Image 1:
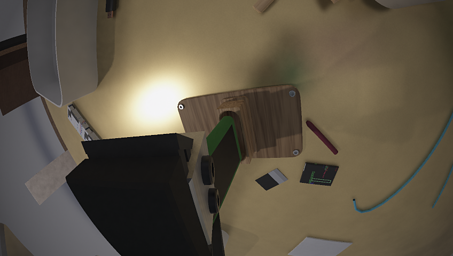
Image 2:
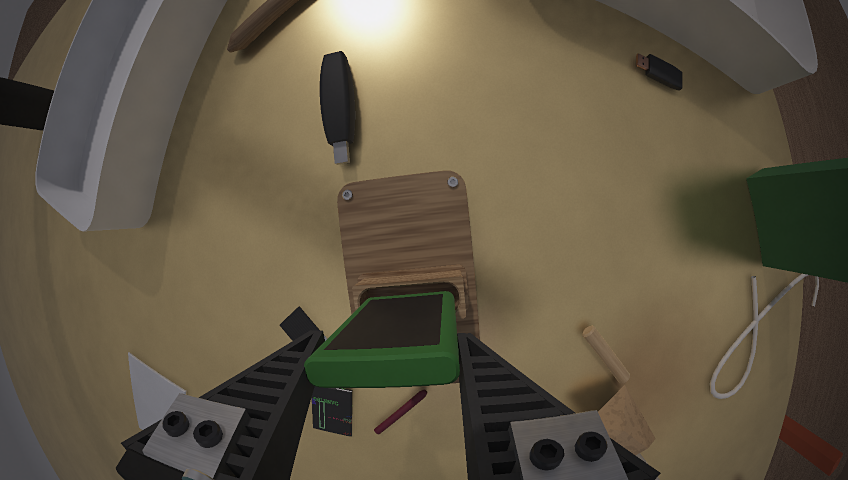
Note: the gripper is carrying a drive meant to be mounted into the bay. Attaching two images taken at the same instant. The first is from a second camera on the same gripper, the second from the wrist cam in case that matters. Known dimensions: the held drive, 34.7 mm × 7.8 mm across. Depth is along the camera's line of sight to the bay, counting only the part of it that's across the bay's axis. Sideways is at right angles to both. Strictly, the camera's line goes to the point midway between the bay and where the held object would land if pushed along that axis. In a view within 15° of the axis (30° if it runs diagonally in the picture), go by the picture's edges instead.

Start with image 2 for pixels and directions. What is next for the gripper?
It's lined up and straight, so push it straight in.
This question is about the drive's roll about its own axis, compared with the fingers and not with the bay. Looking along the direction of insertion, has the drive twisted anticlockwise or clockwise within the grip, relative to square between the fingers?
anticlockwise
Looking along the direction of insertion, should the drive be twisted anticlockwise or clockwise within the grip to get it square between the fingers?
clockwise
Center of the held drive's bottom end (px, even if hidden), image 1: (232, 139)
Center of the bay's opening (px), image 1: (233, 138)
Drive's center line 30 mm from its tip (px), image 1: (216, 167)
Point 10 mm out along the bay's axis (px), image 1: (229, 146)
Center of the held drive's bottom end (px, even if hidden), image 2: (409, 303)
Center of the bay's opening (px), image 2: (408, 302)
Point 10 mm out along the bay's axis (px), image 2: (405, 309)
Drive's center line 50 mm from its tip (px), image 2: (385, 355)
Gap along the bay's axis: 2.2 mm
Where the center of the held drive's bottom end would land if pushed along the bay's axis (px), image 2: (409, 302)
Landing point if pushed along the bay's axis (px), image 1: (233, 137)
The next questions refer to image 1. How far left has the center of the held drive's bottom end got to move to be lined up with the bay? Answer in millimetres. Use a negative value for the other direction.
-0.2
